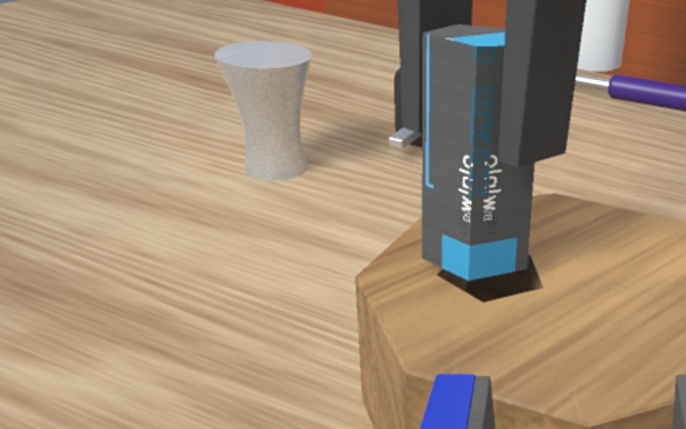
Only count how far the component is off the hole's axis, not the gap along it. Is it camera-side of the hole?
No.

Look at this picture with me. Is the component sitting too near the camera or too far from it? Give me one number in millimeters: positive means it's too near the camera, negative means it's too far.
-2 mm

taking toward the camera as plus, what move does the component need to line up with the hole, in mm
+2 mm

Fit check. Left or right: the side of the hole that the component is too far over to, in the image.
Left

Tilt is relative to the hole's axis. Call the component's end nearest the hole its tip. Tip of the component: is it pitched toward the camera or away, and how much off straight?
Toward, 5.3°
